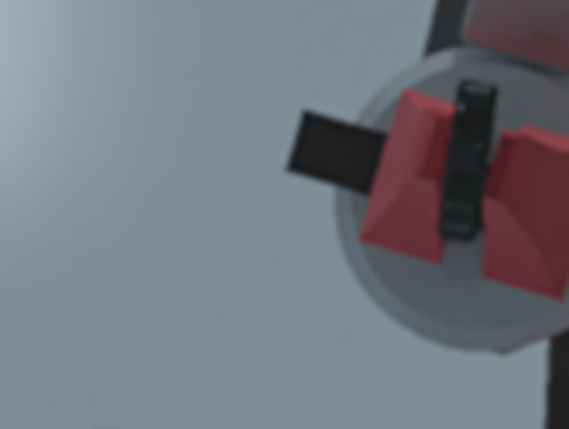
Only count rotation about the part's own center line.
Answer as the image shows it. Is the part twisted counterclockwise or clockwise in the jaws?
Counterclockwise
